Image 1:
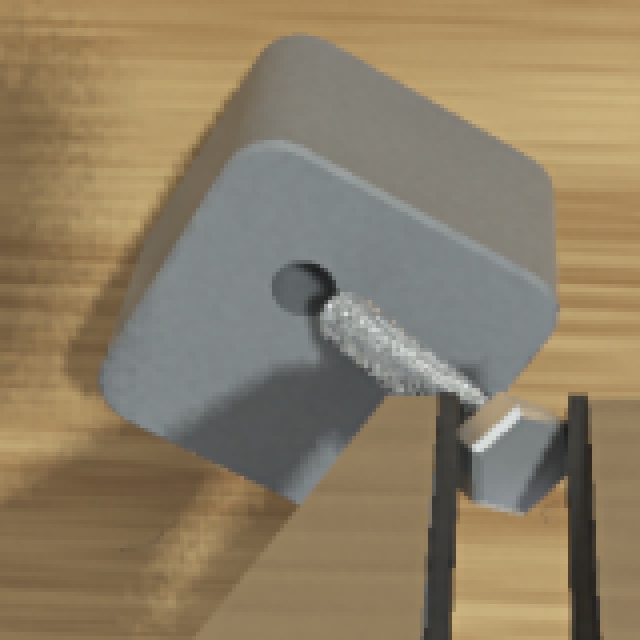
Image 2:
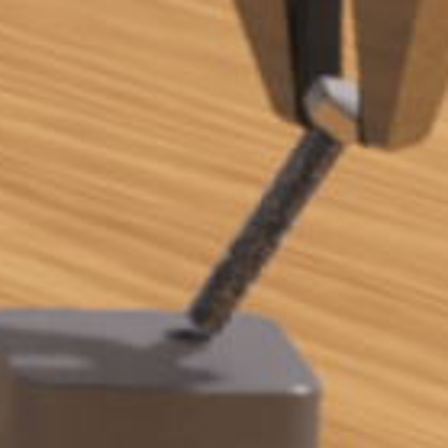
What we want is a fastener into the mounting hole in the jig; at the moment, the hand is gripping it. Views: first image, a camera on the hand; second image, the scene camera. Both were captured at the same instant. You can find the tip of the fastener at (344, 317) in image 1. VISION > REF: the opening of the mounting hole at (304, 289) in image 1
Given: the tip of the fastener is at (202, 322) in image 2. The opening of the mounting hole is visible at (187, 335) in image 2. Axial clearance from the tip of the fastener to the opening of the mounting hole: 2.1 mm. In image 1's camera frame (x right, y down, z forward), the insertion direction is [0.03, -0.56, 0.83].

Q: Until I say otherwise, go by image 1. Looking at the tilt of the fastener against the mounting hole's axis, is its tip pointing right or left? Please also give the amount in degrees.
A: Left, 25°
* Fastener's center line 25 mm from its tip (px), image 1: (513, 456)
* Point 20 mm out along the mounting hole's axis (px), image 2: (198, 119)
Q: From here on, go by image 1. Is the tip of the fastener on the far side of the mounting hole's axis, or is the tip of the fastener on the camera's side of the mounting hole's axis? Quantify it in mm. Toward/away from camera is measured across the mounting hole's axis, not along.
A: 0 mm
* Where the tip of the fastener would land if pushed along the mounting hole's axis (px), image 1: (346, 301)
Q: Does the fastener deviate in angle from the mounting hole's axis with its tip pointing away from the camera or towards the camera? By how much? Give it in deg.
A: Away, 18°
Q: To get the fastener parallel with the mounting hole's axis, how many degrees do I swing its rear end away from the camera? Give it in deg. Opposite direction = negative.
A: 18
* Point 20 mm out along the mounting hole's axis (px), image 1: (270, 465)
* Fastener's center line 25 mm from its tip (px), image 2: (345, 109)
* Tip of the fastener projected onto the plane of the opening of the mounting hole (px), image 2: (201, 345)
